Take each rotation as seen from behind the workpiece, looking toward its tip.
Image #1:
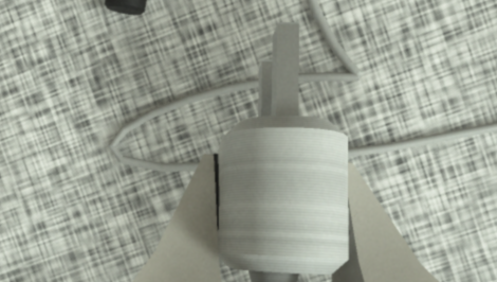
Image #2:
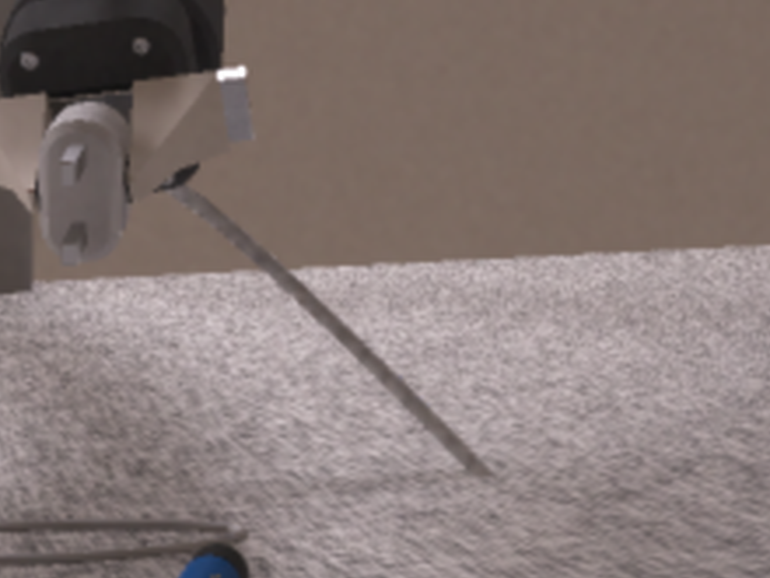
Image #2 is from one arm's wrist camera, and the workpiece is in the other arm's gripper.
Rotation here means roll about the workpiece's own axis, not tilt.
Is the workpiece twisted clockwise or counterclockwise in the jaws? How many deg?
Counterclockwise, 9 degrees

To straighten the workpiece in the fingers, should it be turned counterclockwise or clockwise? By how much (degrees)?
Clockwise, 9 degrees

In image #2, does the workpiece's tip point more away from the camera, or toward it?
Toward
